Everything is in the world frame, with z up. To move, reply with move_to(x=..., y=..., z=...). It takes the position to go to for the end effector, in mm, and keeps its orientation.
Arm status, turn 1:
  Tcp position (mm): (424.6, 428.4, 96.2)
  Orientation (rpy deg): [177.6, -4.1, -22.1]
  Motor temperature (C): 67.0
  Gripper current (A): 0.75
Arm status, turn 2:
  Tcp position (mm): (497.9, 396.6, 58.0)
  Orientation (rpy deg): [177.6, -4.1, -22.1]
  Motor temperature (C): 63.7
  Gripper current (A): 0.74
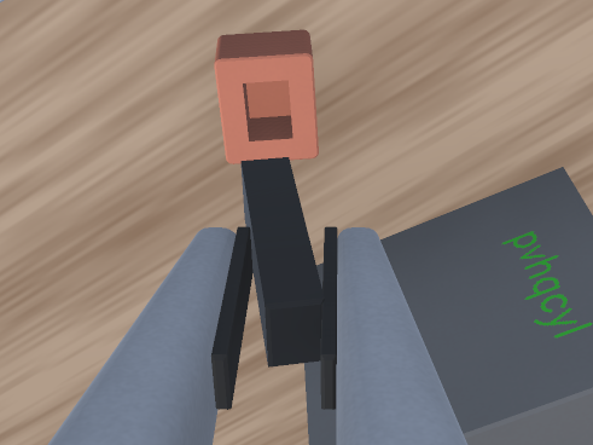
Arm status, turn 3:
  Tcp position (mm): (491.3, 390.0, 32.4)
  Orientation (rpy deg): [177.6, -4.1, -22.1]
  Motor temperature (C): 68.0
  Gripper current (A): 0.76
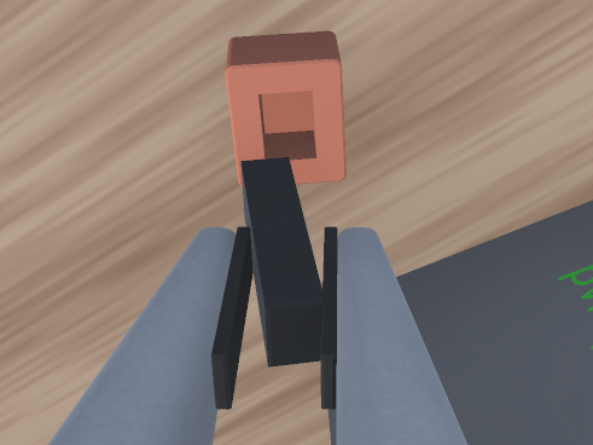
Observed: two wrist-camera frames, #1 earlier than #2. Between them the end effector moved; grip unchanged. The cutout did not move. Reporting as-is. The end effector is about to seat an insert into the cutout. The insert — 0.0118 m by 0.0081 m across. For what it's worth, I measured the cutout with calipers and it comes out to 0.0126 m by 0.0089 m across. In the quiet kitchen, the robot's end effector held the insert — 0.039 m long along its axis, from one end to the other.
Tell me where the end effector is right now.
(491.3, 390.0, 32.4)

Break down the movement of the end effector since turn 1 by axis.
(66.7, -38.4, -63.8)

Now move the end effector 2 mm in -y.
move_to(x=491.3, y=388.0, z=32.4)
